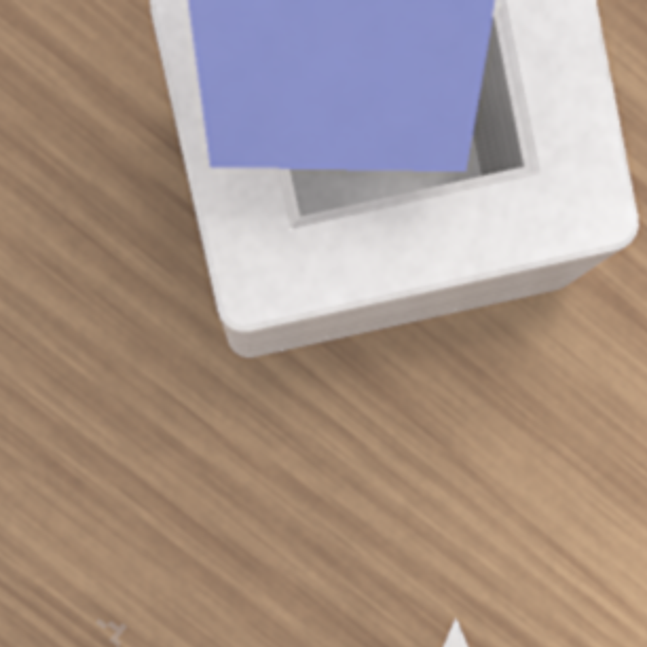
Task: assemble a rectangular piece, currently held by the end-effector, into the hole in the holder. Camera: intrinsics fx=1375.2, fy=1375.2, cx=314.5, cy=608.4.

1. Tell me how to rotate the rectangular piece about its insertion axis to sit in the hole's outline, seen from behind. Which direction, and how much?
Counterclockwise, 14.0 degrees

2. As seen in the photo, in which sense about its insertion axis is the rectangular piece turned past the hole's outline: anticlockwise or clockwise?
clockwise

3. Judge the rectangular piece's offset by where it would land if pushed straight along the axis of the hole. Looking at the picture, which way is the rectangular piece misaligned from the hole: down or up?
Down

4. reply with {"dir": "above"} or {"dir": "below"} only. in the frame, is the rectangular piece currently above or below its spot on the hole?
{"dir": "below"}

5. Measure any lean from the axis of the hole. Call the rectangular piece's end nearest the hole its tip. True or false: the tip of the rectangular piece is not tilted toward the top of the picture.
True

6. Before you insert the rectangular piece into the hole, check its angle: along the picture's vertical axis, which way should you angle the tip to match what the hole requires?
Up

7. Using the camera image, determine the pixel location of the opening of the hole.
(397, 114)

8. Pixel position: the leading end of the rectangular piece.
(339, 99)

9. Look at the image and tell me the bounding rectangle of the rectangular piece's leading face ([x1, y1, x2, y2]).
[209, 29, 465, 171]

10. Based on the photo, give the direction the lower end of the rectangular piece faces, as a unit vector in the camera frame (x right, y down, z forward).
[0.00, 0.27, 0.96]

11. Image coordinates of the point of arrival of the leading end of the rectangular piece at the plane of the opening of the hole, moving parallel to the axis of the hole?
(333, 131)

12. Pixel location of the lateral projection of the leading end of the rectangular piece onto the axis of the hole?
(409, 80)

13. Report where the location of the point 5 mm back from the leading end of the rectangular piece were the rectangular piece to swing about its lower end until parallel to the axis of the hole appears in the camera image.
(342, 77)
